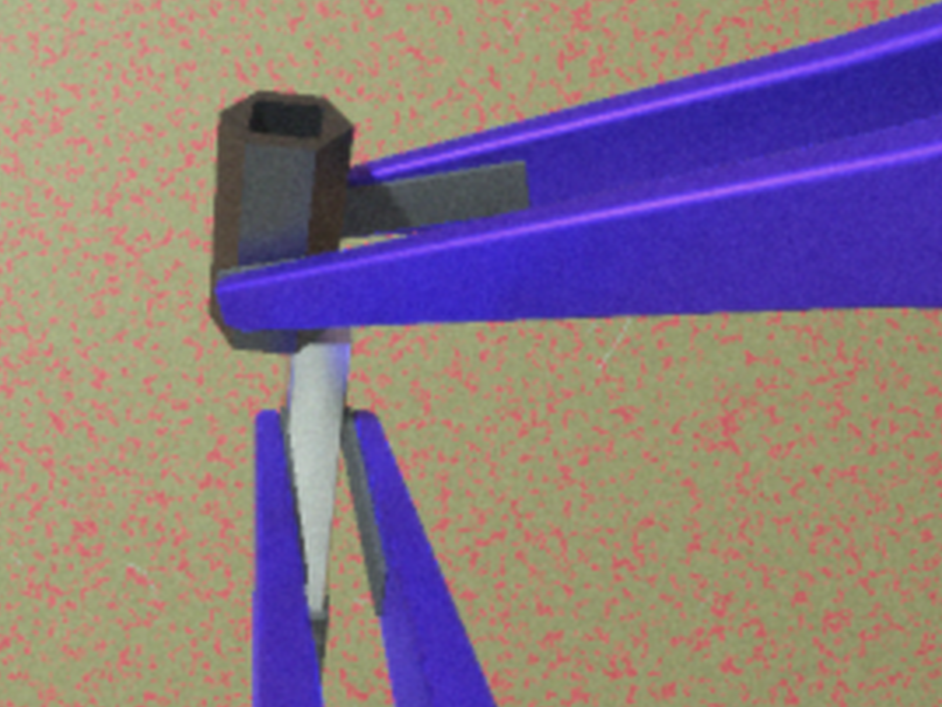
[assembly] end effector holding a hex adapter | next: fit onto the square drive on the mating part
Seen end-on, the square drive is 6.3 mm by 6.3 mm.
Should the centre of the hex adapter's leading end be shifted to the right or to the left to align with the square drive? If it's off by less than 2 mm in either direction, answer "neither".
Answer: right
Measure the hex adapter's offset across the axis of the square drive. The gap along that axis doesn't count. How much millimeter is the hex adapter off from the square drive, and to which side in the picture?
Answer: 5 mm to the left
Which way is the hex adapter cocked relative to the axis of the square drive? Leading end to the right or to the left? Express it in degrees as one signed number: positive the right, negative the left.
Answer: -1.5
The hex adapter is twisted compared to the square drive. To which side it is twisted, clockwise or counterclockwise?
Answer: Clockwise
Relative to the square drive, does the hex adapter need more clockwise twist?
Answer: No.
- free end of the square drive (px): [320, 326]
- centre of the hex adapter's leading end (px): [268, 323]
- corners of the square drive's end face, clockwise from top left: [287, 308], [347, 308], [353, 344], [291, 344]
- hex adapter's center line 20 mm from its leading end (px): [283, 149]
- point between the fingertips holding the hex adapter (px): [232, 261]
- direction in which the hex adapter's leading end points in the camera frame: [-0.03, 0.76, 0.65]
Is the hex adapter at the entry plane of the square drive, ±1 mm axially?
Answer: yes
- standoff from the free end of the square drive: 0.000 m
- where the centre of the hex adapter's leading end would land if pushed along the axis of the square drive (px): [268, 325]
